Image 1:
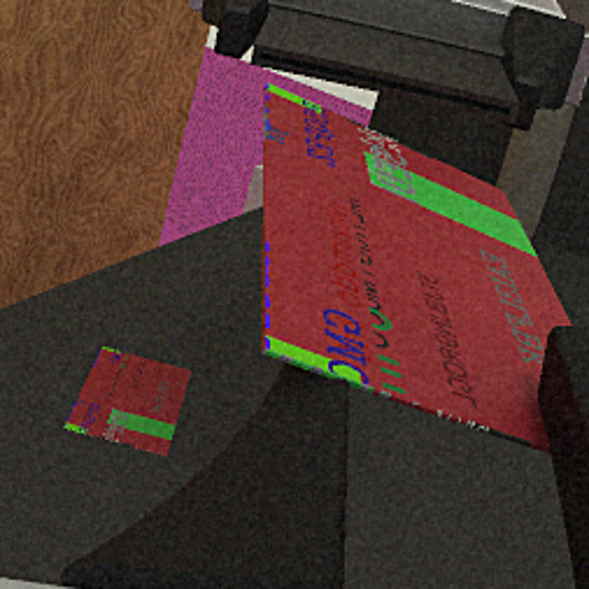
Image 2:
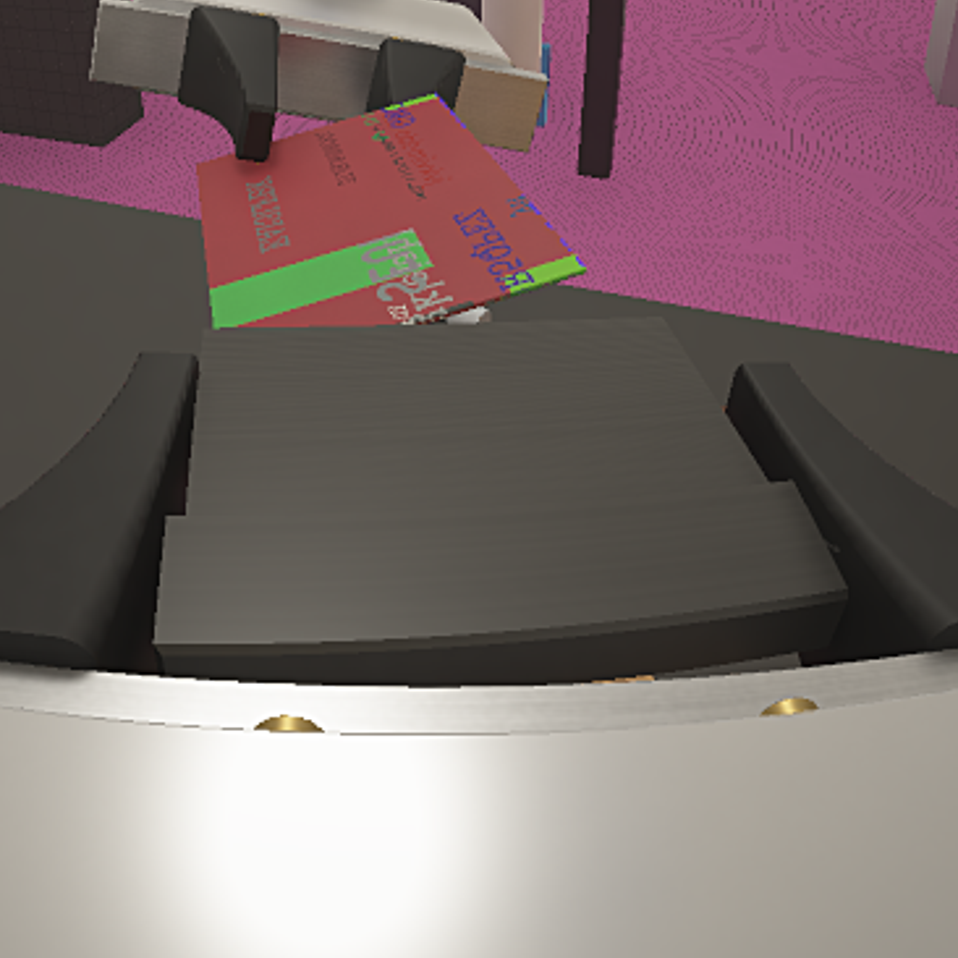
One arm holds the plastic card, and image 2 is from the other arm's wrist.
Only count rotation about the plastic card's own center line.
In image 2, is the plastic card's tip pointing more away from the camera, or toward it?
toward
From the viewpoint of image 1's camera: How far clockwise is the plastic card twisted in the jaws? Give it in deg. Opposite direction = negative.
25
